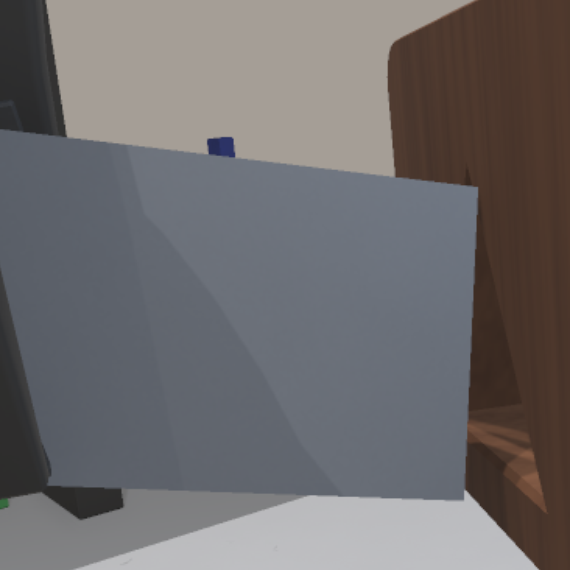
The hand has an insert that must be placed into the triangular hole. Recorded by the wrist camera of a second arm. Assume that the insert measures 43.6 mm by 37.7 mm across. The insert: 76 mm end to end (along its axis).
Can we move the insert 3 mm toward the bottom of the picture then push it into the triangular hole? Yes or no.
No. Swing the insert's rear end 11° toward the bottom of the picture and 3° further from the camera, pivoting on its tip. Turn it 15° anticlockwise, as seen from its rear end. Then make that move, and guide it straight in.

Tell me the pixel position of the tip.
[444, 349]

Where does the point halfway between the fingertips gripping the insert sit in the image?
[38, 384]

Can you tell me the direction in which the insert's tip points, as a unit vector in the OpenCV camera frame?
[0.96, 0.07, 0.26]

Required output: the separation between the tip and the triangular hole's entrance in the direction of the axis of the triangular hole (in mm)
5

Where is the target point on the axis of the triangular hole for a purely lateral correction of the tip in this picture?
[448, 368]

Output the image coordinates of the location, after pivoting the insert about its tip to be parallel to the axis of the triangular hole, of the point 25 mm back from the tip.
[278, 371]

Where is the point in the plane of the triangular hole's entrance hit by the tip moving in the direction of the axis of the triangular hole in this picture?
[476, 345]
